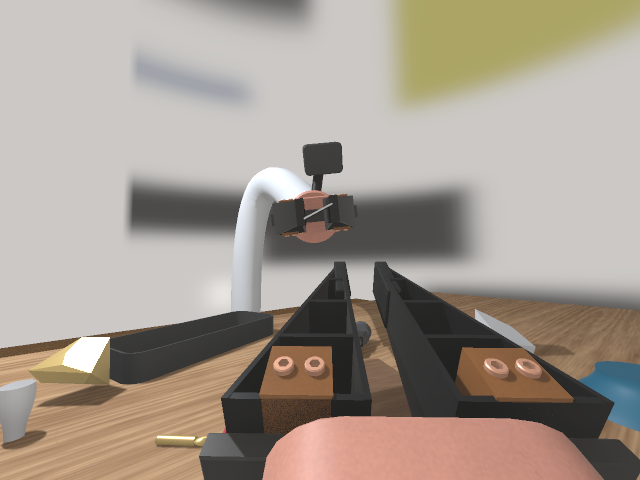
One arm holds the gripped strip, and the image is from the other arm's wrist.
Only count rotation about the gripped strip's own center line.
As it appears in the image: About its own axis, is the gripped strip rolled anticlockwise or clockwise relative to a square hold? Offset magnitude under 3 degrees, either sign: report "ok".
anticlockwise

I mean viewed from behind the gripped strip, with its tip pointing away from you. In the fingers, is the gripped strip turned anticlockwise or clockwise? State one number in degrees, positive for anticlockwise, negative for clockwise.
-22

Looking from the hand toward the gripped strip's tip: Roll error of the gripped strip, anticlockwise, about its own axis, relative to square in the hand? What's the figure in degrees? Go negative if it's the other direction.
-22

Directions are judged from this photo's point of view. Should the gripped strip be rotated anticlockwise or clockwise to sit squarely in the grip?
clockwise
